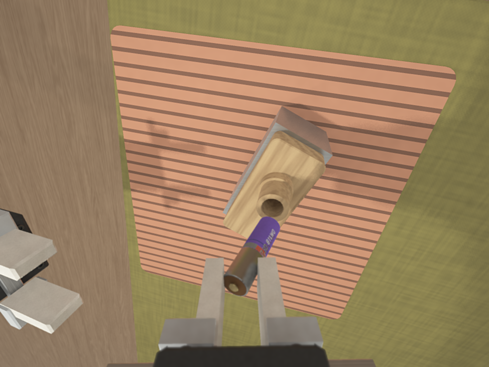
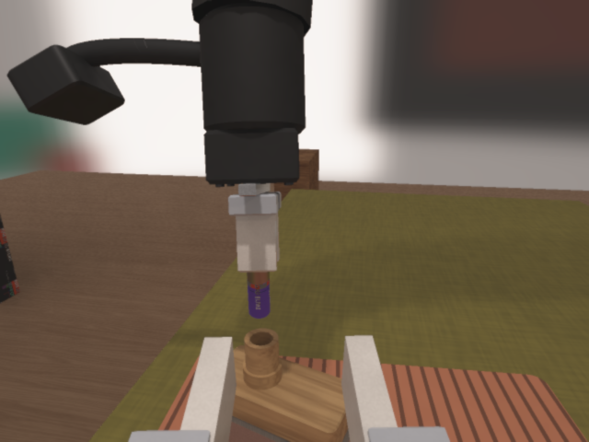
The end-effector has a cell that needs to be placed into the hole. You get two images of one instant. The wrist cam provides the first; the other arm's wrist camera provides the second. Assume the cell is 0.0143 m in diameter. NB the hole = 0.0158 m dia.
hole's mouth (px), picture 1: [272, 208]
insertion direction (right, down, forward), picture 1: [0.20, -0.46, 0.86]
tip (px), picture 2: [259, 311]
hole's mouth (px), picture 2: [261, 338]
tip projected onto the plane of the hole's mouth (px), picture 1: [273, 207]

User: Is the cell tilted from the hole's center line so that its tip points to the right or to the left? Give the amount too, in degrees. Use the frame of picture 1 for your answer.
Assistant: 13° right

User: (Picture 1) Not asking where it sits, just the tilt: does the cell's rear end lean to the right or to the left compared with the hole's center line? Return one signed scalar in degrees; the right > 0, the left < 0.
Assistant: -13
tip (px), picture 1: [269, 225]
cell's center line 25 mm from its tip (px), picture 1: [254, 251]

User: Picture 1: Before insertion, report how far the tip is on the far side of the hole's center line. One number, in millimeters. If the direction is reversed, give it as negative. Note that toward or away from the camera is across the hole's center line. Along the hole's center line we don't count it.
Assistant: -0.8
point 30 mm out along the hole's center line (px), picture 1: [267, 235]

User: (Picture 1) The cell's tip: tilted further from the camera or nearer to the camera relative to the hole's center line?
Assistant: nearer
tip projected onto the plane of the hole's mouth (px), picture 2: [260, 337]
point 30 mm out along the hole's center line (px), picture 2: [260, 299]

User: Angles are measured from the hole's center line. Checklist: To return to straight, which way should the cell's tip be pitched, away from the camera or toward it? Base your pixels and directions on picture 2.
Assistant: The tip should be pitched 13° toward the camera.
